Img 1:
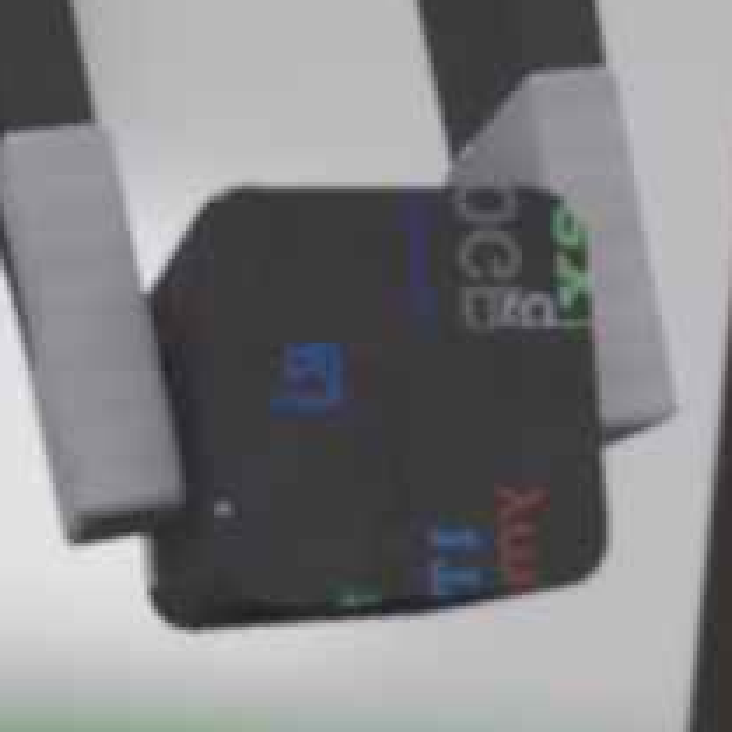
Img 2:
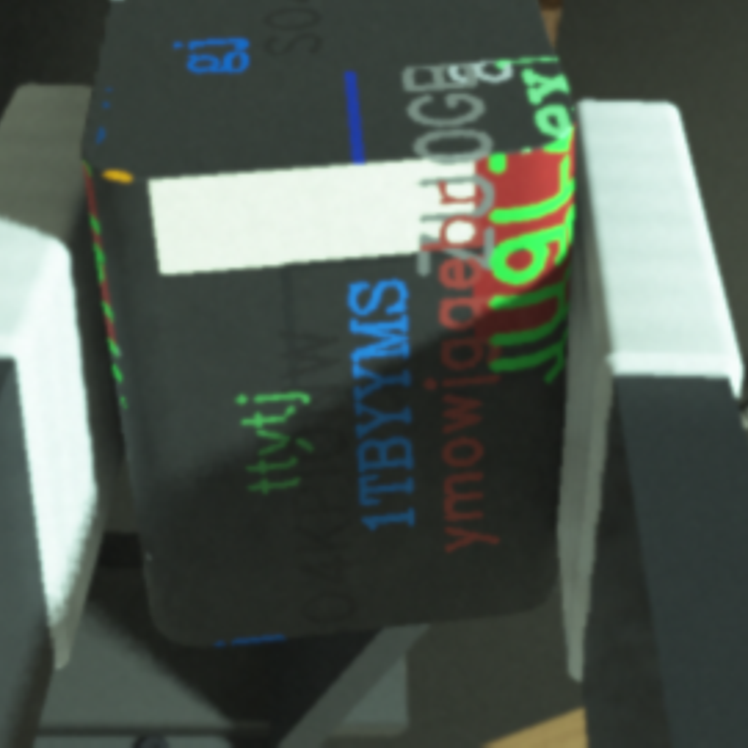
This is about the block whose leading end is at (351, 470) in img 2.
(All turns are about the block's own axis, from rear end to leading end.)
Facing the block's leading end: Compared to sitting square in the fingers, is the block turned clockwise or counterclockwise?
Clockwise
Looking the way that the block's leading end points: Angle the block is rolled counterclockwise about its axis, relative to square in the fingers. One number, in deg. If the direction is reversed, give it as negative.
+6
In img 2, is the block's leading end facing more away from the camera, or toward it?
Away
